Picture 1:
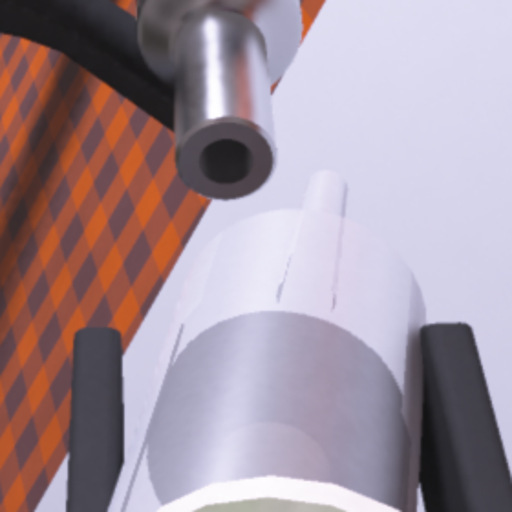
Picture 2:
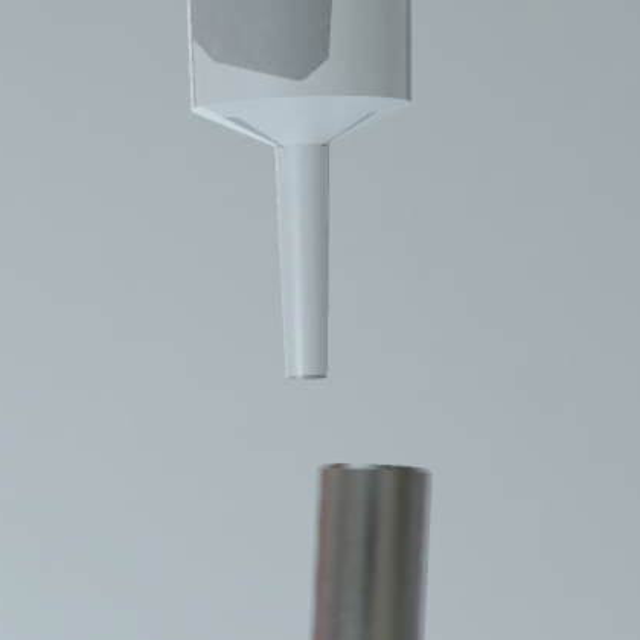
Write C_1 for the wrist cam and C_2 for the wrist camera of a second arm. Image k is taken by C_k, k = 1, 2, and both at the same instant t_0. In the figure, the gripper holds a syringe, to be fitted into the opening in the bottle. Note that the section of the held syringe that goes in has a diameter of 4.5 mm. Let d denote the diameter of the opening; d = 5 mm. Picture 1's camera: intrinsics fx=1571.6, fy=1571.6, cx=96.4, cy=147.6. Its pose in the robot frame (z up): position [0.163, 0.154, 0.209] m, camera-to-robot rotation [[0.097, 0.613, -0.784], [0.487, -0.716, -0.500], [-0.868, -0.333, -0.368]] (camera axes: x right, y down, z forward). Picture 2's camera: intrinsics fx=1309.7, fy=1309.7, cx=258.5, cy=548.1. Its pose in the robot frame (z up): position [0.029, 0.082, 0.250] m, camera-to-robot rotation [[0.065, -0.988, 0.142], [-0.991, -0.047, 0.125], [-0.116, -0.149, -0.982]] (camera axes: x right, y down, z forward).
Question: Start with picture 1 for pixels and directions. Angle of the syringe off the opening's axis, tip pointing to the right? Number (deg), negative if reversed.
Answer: +9

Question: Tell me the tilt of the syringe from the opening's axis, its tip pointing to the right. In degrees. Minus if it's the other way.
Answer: +9

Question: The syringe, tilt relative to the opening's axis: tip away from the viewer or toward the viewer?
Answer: away

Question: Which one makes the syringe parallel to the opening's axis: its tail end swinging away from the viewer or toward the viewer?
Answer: away

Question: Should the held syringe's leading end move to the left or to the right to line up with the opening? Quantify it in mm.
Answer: left, 8.7 mm

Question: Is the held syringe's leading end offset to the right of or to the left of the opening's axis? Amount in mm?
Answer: right, 8.7 mm

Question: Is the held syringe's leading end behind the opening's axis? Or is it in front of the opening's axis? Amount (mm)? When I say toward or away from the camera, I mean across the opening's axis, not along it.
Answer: in front, 1.5 mm

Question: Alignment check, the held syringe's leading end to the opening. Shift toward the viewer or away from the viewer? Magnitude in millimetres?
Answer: away, 1.5 mm

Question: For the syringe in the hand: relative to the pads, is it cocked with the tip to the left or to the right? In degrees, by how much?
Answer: right, 11°
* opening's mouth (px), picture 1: (226, 161)
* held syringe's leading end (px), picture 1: (327, 189)
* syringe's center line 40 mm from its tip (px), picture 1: (275, 458)
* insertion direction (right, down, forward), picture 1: [0.04, -0.55, 0.83]
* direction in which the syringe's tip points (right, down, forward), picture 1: [0.21, -0.41, 0.89]
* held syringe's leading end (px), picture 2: (306, 377)
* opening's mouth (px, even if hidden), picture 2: (374, 467)
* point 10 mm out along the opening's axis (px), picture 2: (380, 344)
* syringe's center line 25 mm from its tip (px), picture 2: (300, 72)
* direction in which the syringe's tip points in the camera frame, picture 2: [0.03, 0.97, 0.23]
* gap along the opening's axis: 7.9 mm
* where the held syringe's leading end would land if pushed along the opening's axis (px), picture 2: (302, 468)
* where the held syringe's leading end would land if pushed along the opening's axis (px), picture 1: (319, 139)

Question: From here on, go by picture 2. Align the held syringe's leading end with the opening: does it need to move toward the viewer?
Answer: yes
